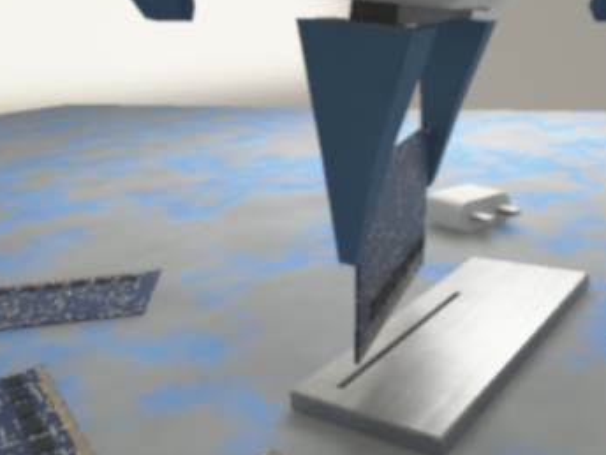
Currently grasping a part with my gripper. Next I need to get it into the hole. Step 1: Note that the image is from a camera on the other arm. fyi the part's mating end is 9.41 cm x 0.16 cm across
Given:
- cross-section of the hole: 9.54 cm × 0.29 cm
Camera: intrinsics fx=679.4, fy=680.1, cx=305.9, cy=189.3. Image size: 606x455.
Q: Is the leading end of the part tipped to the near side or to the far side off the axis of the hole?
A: Far side
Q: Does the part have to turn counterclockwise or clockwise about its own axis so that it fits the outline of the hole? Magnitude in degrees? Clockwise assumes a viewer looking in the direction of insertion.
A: 15° clockwise
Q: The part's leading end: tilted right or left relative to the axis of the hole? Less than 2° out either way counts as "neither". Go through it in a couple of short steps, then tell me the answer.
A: Leading end at (394,306)
50 mm back along its center line: (398,182)
If it were straight, that would be at (386,181)
The difference has a component of 11.7 px right
At about 2.7 px/mm, that's 11.7 / 2.7 = 4.3 mm
Its top leans asin(4.3 / 50) = 5° that way, so its leading end points left
Answer: Left
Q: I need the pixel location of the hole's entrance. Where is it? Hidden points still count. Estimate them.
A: (406,333)
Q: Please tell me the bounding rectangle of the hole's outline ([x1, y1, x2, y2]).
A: [337, 292, 460, 387]
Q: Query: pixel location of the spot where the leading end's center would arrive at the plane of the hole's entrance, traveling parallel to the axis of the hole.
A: (396,338)
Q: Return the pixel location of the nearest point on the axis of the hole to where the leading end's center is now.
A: (404,302)
